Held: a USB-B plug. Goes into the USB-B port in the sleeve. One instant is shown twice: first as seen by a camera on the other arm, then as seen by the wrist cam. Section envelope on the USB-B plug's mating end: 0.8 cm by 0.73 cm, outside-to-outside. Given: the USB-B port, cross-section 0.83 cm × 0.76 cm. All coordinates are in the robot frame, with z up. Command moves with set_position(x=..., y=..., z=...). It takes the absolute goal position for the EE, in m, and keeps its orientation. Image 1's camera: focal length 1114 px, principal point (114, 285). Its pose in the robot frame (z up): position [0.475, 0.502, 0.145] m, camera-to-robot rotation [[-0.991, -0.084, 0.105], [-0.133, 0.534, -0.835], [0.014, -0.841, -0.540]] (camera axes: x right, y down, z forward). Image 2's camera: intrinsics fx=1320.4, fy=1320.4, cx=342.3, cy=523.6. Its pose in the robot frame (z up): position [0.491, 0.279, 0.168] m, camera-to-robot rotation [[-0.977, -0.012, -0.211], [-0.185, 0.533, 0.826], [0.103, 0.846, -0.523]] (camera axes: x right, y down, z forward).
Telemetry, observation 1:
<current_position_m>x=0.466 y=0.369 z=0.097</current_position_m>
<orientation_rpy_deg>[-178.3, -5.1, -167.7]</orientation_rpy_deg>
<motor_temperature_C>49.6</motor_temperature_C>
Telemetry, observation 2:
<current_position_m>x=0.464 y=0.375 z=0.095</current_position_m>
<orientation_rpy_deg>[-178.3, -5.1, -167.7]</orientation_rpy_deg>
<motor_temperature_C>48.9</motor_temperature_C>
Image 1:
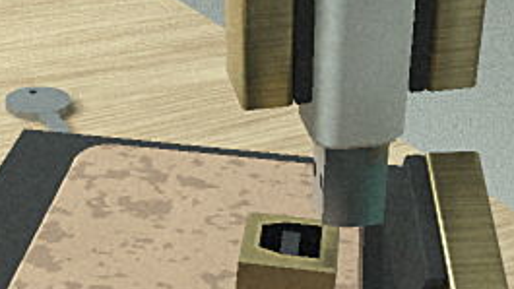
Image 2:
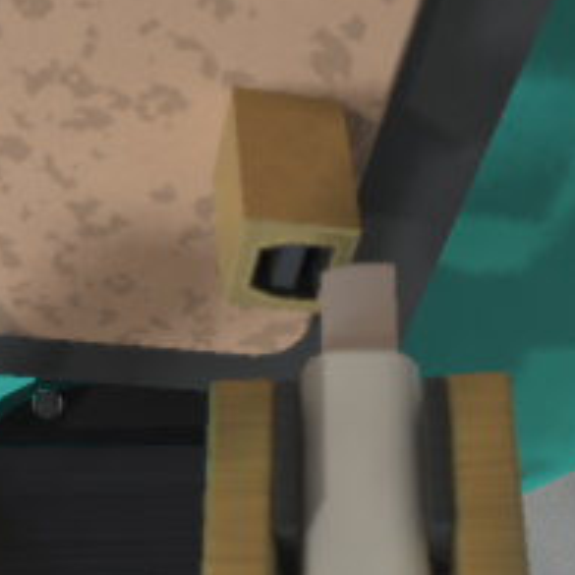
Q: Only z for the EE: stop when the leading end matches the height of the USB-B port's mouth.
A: set_position(x=0.464, y=0.375, z=0.091)
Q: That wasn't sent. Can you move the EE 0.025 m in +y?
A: set_position(x=0.464, y=0.400, z=0.095)
